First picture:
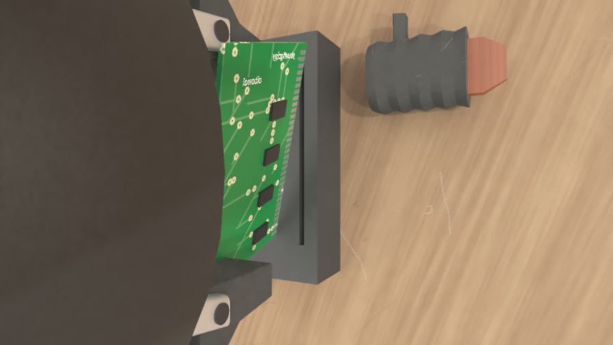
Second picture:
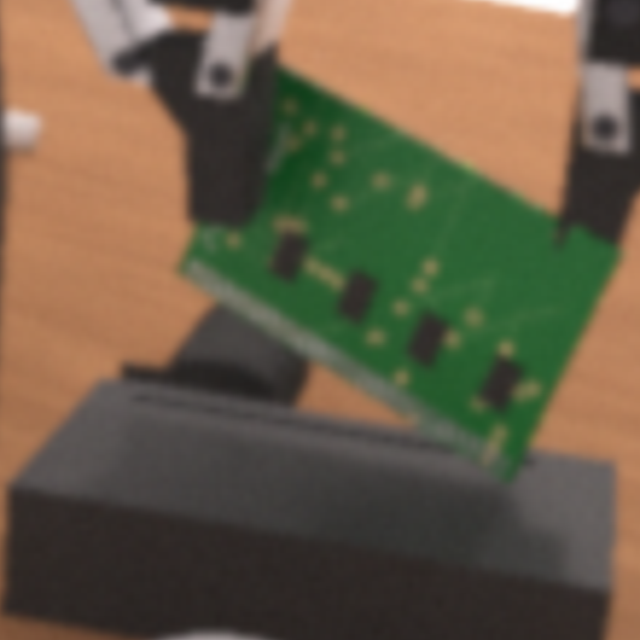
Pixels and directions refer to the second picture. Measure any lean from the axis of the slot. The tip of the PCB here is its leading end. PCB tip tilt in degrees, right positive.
-16.7
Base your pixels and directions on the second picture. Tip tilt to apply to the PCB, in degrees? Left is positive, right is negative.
-16.7°
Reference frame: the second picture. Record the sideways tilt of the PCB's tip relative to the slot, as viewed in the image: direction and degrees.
Left, 16.7°
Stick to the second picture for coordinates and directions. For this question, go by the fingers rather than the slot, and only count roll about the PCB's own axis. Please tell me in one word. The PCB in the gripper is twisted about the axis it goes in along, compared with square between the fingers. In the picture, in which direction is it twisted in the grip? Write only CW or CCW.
CW
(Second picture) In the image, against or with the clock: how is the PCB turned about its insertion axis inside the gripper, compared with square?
with the clock
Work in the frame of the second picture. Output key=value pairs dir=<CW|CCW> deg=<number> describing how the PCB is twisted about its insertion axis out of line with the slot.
dir=CW deg=18.7
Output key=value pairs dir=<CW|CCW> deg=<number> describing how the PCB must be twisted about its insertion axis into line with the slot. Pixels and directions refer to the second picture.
dir=CCW deg=18.7
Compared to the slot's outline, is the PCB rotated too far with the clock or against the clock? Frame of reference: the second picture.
with
